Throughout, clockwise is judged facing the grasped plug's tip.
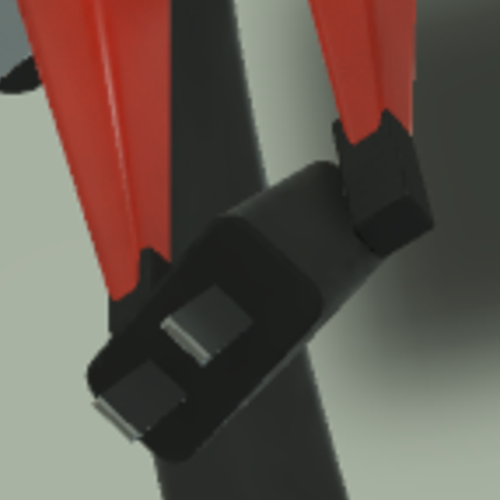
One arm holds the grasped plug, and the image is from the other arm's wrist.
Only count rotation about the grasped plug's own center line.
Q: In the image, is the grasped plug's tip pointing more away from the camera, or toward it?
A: Toward
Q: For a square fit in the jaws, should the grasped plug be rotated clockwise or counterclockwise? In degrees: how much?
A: Clockwise, 15.0°
